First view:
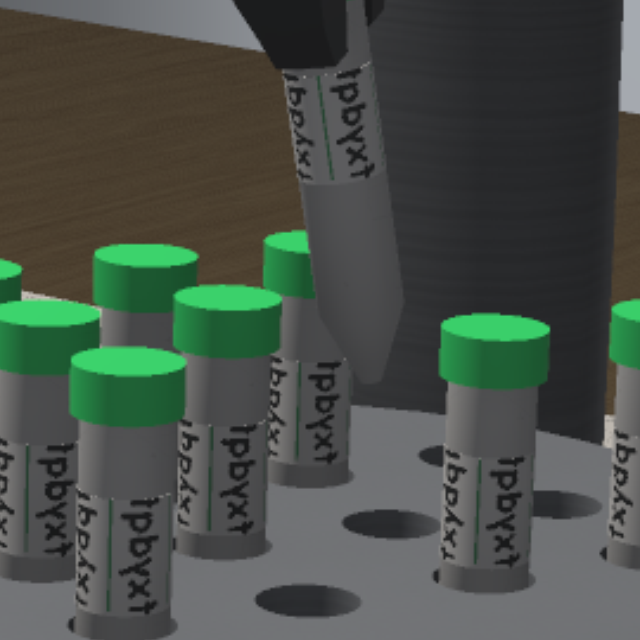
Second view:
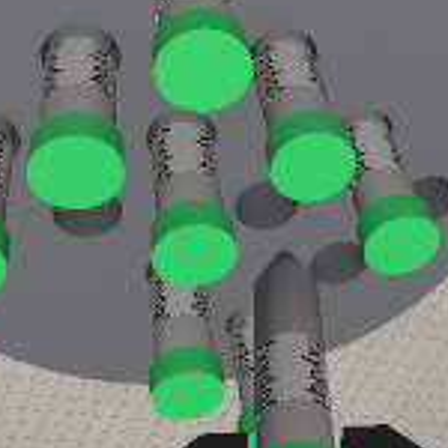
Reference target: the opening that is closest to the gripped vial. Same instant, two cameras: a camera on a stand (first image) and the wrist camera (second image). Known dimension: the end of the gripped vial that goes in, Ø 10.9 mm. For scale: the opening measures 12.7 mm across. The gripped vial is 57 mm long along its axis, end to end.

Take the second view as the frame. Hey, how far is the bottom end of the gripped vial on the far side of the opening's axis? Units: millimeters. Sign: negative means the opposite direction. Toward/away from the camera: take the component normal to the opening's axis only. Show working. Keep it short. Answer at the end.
The second view: tip at [284, 256], opening at [266, 205]
The first view: tip at [371, 380], opening at [391, 524]
Let g be the gap along the axis, d the offset away from the second view's camera, and s the offset to the right in the second view
s ≈ 1.2 mm
In the second view it looks 9.6 mm out along the axis: 0.66 g + 0.75 d = 9.6
In the first view it looks 18.1 mm out along the axis: 0.96 g - 0.01 d + 0.29 s = 18.1
Solving: g = 18.5 mm, d = -3.4 mm
=> -3.4

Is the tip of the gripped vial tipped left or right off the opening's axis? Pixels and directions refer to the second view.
Right

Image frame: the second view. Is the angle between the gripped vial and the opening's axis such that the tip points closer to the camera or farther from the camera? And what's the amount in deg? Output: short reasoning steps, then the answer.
Tip at [284, 256]
30 mm back along its center line: [290, 370]
If it were straight, that would be at [313, 387]
The difference has a component of 19.9 px closer to the camera
At about 4.09 px/mm, that's 19.9 / 4.09 = 4.9 mm
Its tail end leans asin(4.9 / 30) = 9° that way, so its tip points farther from the camera
=> Farther, 9°
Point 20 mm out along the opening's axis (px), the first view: [397, 372]
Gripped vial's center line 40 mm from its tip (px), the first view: [328, 76]
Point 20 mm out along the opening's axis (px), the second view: [281, 276]
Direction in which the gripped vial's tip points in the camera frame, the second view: [-0.13, -0.48, 0.87]
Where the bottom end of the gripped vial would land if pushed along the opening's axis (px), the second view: [269, 191]
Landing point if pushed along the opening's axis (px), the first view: [365, 520]
